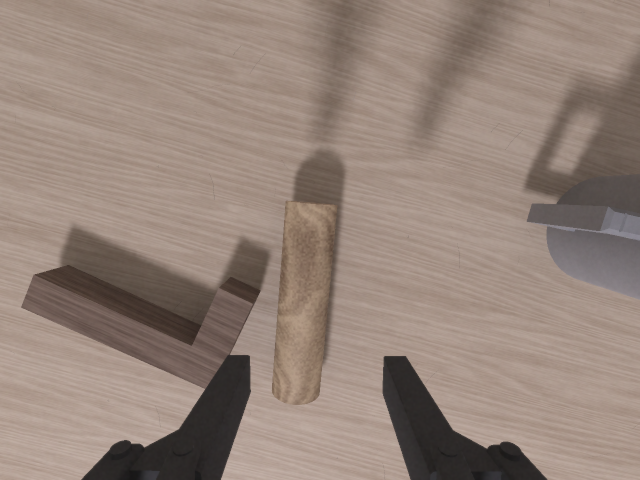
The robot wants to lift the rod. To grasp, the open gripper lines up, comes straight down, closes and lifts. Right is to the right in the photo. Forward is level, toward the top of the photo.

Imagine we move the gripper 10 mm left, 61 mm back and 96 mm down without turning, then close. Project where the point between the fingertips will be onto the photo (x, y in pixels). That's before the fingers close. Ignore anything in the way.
[303, 382]

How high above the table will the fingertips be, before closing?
11 mm

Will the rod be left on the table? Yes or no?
No

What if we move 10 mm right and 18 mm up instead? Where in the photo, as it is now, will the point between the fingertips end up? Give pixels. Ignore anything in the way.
[344, 402]

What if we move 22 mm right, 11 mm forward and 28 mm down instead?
[362, 322]
